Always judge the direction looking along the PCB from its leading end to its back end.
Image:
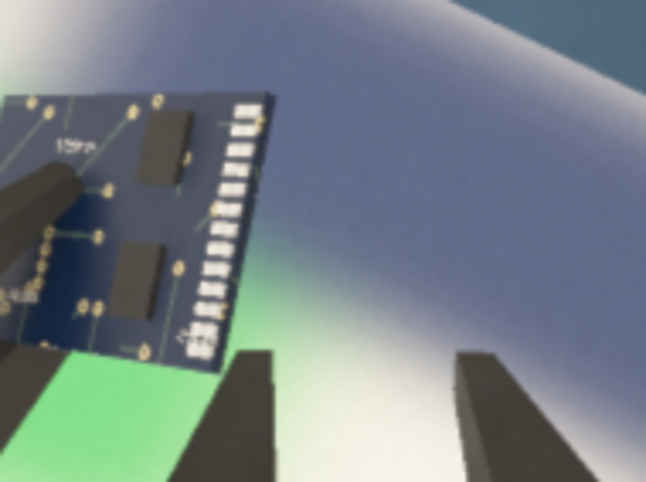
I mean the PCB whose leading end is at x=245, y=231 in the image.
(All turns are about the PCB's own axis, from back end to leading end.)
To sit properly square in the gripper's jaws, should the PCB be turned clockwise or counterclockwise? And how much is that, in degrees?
clockwise, 22.7 degrees
